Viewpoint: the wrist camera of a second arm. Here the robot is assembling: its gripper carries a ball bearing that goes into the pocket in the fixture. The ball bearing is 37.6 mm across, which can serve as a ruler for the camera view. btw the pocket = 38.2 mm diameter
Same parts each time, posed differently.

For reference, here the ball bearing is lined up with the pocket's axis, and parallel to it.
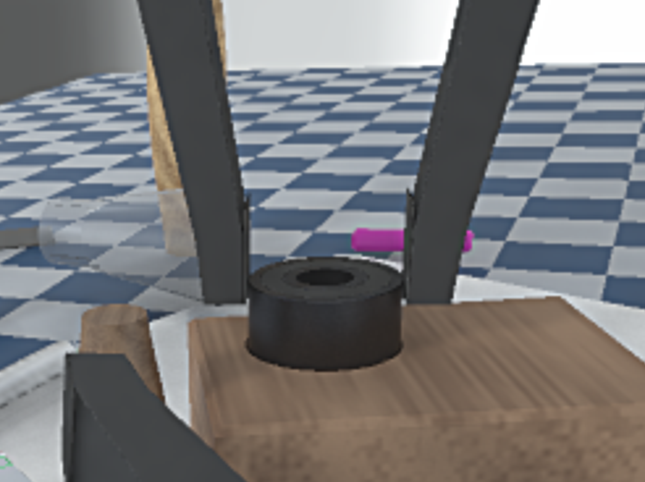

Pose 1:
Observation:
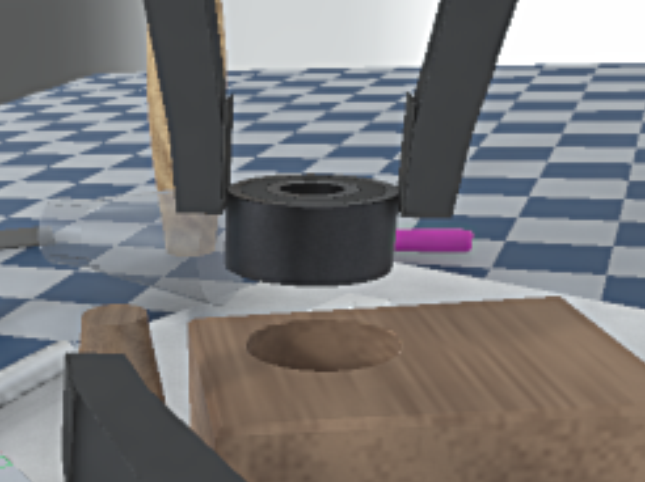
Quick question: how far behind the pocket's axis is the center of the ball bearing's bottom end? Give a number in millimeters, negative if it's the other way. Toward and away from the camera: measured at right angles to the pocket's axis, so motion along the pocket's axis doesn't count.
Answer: -20.2
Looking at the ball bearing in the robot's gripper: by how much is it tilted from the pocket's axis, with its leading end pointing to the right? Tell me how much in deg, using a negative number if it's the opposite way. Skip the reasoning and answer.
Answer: -2
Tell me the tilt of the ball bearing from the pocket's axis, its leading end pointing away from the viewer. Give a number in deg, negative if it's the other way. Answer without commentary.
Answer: -2
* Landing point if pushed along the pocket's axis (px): (304, 372)
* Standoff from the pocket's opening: 26.8 mm

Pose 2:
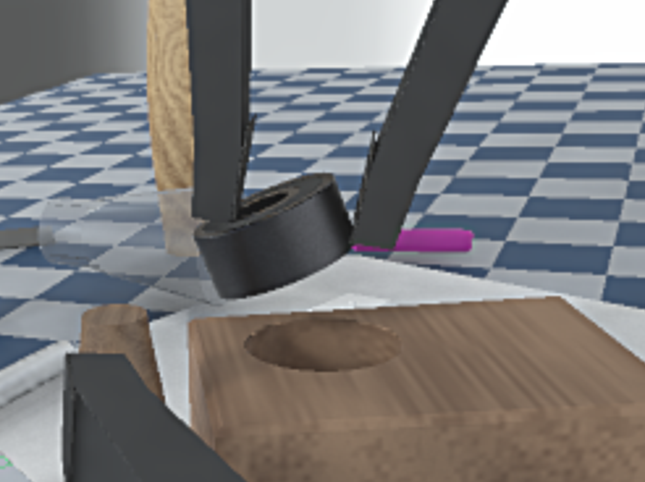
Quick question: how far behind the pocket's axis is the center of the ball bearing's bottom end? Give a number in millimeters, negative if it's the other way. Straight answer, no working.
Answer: 9.1
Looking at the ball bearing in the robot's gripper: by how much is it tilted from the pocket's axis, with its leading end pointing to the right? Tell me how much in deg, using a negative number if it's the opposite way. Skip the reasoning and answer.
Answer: 21
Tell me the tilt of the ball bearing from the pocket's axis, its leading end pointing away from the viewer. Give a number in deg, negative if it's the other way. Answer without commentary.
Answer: -1
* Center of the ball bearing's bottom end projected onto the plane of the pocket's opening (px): (284, 330)
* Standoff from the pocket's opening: 17.8 mm

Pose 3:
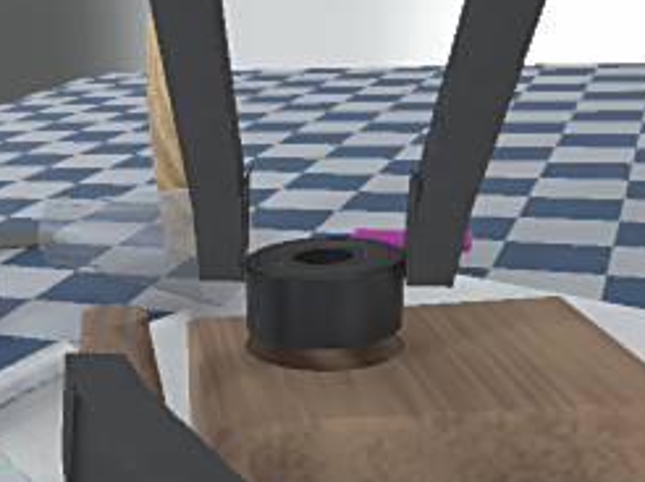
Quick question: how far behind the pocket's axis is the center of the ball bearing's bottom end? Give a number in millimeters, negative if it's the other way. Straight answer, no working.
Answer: -4.1
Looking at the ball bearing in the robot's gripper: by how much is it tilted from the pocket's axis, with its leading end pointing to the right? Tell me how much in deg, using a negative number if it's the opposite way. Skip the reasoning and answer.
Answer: 2
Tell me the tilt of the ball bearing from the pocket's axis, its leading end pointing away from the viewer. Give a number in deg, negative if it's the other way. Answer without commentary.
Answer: 0
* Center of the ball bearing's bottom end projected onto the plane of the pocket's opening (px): (322, 348)
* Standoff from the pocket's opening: 6.7 mm

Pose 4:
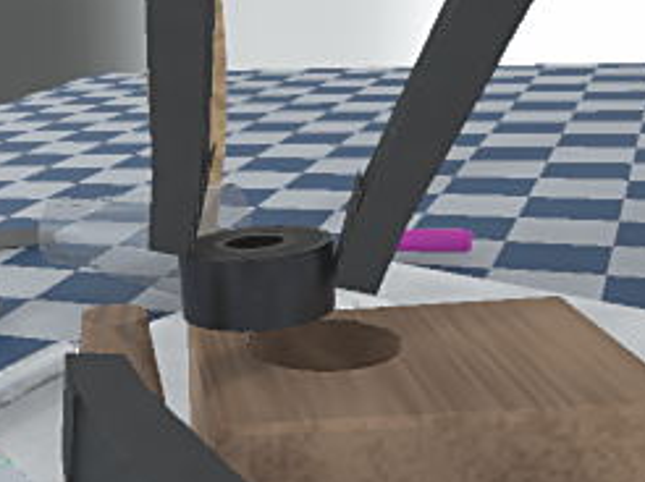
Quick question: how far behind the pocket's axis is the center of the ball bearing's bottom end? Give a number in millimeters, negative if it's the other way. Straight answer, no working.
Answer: -4.1
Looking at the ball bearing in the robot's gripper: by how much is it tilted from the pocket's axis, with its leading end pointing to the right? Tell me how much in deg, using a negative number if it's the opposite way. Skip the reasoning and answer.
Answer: 3
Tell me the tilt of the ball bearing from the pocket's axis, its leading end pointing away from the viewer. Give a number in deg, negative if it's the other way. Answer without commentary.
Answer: -3
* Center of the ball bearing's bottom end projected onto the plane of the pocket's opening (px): (257, 348)
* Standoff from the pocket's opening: 10.5 mm

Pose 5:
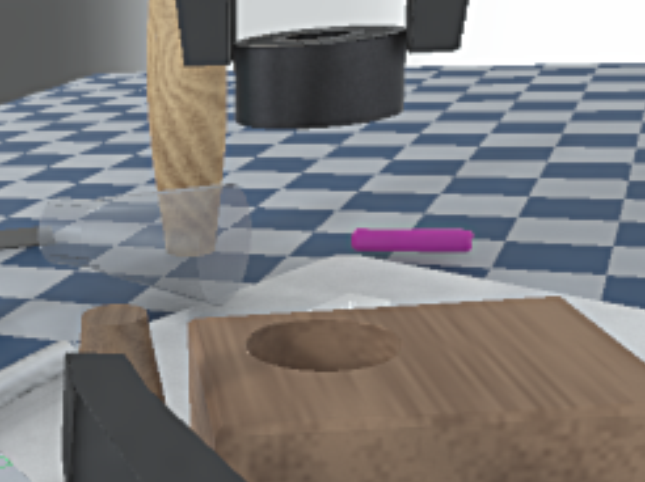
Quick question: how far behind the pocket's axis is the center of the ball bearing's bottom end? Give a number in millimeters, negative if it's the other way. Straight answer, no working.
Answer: -4.1
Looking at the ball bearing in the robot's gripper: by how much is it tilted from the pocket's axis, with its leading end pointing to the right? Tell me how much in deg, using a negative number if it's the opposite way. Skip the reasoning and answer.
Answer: 1
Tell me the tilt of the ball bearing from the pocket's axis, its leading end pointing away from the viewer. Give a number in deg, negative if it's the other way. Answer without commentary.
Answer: 0
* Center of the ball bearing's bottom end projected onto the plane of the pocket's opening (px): (311, 348)
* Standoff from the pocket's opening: 57.6 mm

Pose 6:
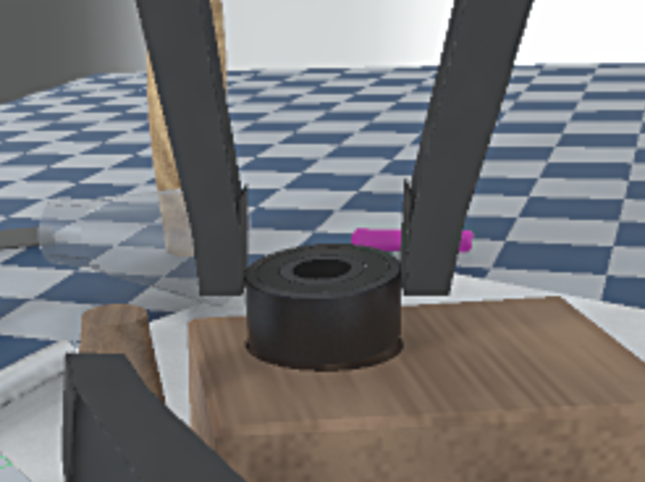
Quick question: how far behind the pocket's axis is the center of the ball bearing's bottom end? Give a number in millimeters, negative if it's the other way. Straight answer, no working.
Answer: -0.1
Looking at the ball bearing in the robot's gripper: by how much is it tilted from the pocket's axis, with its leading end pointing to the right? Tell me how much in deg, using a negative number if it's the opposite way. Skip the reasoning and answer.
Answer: 3
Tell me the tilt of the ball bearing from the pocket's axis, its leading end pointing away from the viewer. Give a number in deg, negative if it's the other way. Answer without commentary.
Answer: 4
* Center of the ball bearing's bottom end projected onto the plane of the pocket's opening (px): (322, 343)
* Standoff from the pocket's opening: 2.7 mm

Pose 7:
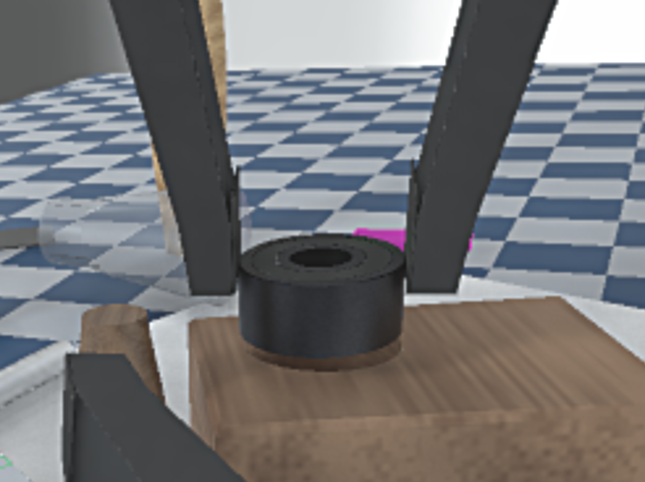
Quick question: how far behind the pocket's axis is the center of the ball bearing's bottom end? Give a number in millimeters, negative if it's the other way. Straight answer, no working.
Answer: -17.0
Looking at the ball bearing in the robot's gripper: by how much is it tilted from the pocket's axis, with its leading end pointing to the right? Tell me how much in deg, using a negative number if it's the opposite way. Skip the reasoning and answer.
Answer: 1
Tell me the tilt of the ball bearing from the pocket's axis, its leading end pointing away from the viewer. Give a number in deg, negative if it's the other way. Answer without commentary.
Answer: 2
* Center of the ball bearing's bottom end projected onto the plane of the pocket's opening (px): (318, 367)
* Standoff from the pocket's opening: 10.4 mm
